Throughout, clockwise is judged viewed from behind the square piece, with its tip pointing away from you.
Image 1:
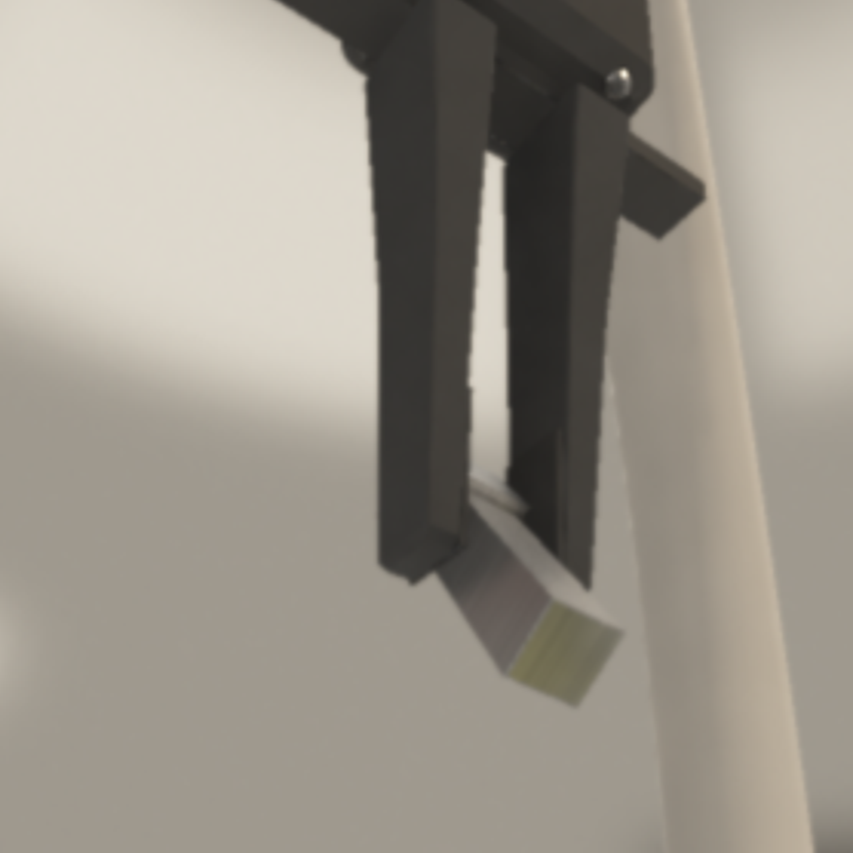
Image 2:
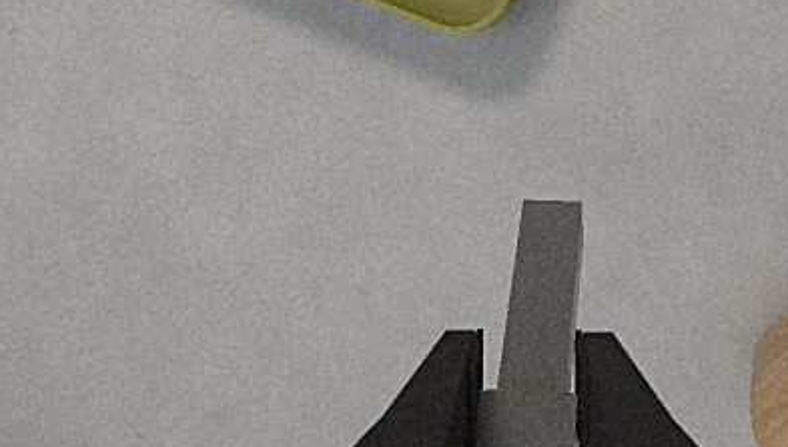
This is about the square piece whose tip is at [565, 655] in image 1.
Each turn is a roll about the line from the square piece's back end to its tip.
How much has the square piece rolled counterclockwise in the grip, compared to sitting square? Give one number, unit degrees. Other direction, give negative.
4
